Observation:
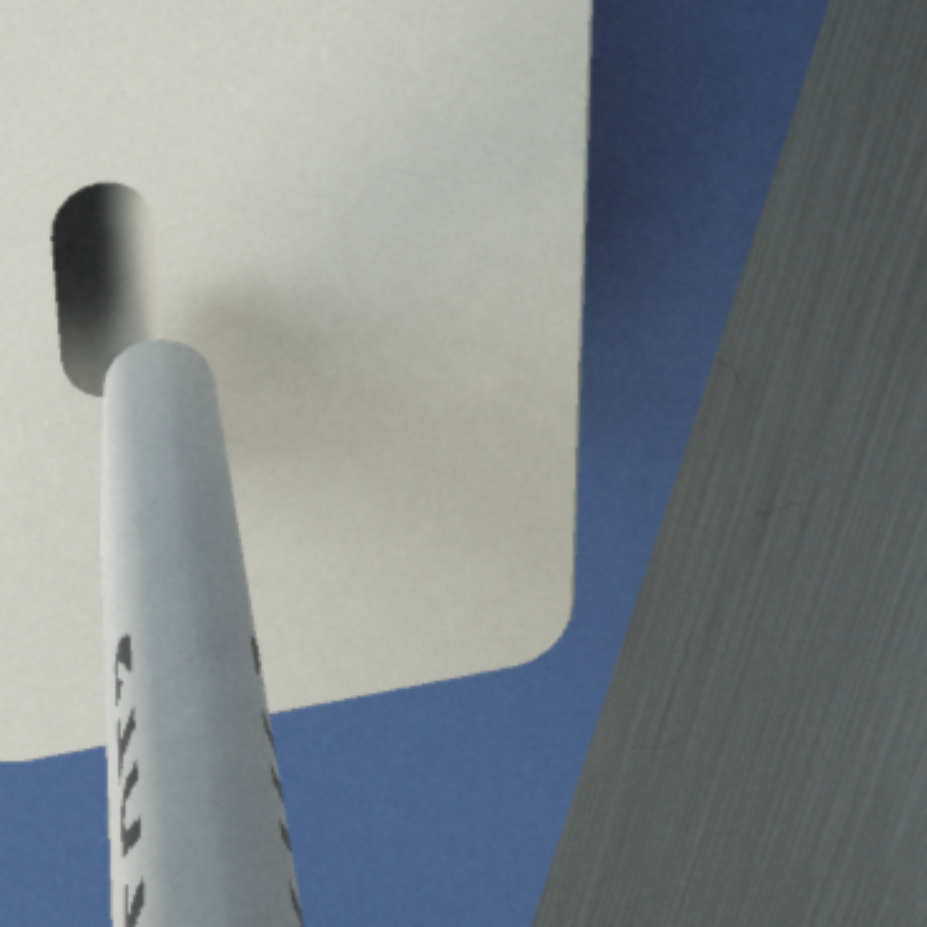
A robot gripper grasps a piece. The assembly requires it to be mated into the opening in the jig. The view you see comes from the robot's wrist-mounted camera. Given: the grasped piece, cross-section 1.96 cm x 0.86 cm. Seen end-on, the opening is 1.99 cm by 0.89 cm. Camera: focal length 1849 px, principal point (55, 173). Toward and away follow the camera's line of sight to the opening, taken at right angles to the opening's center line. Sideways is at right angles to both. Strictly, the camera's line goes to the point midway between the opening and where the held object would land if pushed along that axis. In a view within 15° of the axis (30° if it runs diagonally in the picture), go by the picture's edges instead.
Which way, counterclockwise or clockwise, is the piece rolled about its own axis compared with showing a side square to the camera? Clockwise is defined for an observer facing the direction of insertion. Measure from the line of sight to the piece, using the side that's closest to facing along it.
Clockwise

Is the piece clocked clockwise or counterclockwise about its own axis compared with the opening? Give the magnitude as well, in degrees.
Clockwise, 5°

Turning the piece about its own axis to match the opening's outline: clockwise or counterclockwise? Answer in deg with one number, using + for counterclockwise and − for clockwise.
5

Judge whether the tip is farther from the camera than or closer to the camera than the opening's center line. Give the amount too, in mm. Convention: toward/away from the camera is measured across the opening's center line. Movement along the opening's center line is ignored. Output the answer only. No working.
Farther, 6.9 mm

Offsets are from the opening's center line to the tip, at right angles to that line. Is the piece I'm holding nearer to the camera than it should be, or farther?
It's farther than it should be.

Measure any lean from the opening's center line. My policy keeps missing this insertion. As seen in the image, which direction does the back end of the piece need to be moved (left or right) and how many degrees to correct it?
Right, 11 degrees

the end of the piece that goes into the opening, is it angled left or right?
right
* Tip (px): (157, 452)
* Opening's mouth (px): (107, 292)
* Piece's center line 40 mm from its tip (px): (188, 794)
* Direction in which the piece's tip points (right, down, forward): [0.01, -0.35, 0.94]
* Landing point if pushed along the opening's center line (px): (114, 371)
